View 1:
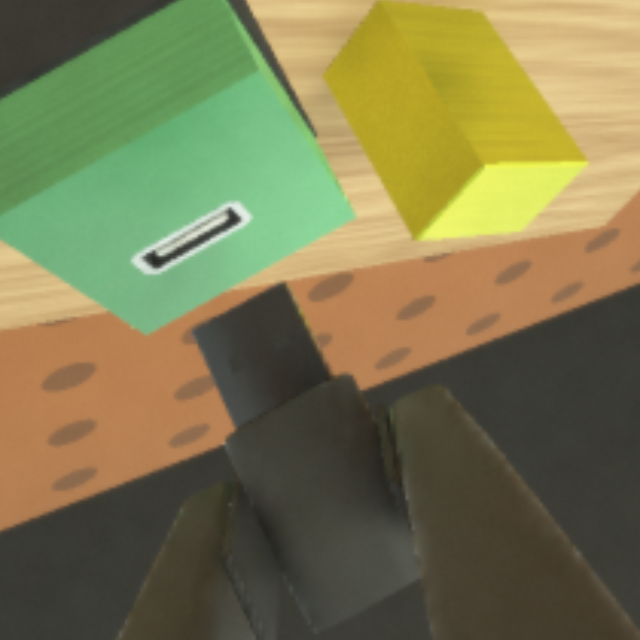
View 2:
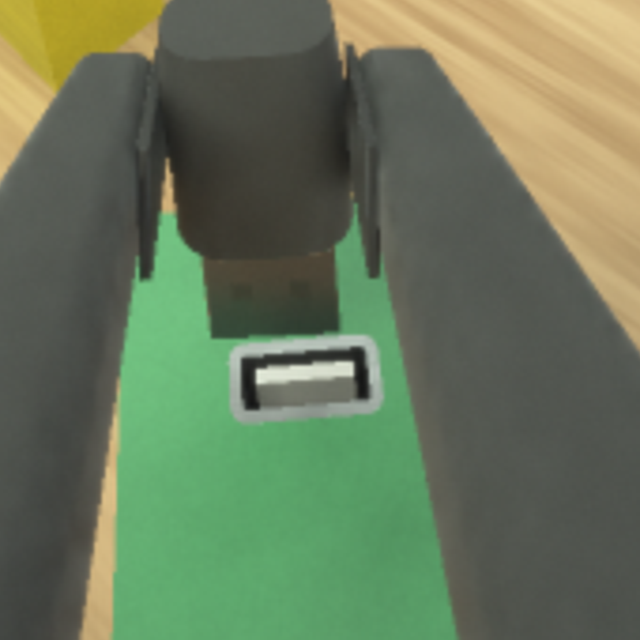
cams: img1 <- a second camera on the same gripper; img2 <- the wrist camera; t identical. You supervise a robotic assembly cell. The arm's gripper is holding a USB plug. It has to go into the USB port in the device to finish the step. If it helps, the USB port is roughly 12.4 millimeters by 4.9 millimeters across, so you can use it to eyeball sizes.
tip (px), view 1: (240, 306)
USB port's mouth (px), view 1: (192, 238)
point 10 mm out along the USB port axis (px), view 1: (222, 310)
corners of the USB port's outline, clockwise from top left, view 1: (139, 257), (230, 206), (243, 220), (155, 270)
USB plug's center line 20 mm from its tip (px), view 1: (319, 473)
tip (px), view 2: (275, 317)
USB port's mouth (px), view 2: (304, 378)
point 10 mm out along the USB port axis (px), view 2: (298, 324)
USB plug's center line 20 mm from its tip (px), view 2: (258, 143)
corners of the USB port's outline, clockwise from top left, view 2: (240, 356), (365, 346), (371, 400), (242, 411)
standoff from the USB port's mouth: 10.3 mm
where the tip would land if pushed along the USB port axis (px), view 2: (283, 372)
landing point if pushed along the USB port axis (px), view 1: (209, 232)
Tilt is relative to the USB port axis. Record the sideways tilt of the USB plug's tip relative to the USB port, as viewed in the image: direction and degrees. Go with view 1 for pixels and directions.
Left, 2°
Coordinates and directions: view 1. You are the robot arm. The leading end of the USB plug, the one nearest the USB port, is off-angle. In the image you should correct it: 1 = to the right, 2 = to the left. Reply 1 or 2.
1
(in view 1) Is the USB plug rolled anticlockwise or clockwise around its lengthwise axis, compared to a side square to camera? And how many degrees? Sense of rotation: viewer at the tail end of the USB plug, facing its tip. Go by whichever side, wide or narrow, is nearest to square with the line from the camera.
anticlockwise, 8°
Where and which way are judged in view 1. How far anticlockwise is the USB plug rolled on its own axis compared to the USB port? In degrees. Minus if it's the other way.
-2
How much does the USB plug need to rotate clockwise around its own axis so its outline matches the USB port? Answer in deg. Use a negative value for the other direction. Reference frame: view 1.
-2
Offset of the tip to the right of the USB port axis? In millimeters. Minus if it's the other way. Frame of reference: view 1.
2.1
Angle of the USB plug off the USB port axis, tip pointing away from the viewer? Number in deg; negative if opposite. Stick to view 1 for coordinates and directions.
-15
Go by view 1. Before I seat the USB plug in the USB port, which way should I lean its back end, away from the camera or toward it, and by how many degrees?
Toward the camera, by 15 degrees.
